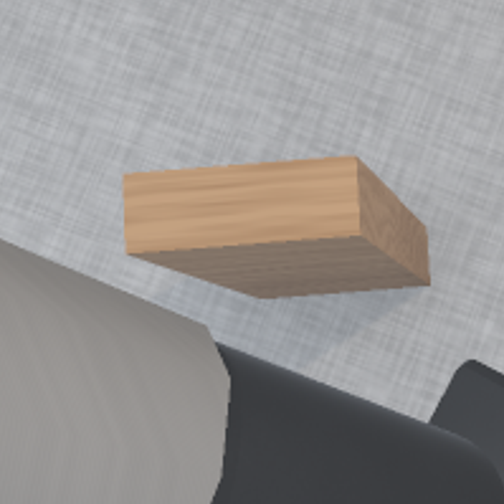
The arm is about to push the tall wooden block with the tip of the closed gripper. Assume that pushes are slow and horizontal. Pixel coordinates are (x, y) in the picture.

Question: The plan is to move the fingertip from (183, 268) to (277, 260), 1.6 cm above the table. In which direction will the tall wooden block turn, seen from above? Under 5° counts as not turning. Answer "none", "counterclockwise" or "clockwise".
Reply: none
